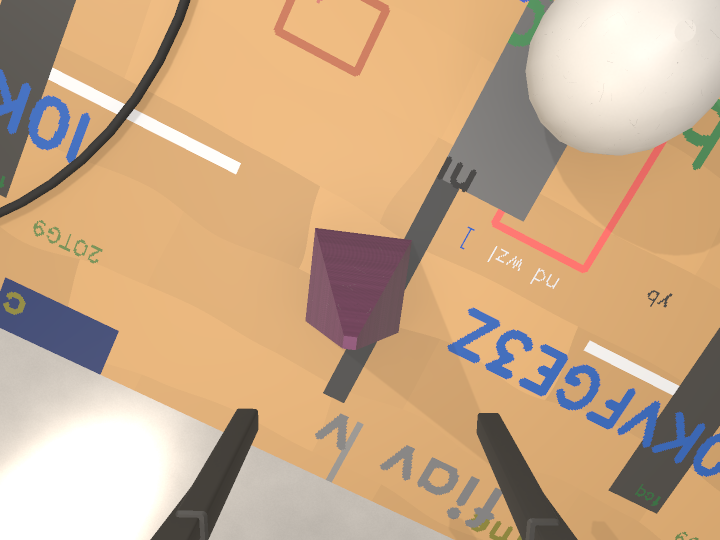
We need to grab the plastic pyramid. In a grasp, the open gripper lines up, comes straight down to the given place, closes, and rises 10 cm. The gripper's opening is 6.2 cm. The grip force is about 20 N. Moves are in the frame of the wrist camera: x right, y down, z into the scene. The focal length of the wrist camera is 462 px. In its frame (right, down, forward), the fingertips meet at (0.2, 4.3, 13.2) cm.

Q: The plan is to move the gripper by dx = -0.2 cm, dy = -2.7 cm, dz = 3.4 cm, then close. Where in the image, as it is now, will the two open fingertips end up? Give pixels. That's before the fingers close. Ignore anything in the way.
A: (274, 313) and (447, 315)

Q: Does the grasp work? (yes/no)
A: yes

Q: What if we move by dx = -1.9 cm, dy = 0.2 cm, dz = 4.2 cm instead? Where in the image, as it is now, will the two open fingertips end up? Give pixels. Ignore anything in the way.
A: (233, 388) and (398, 391)

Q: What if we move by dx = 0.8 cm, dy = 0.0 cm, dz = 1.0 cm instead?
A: (291, 408) and (493, 412)
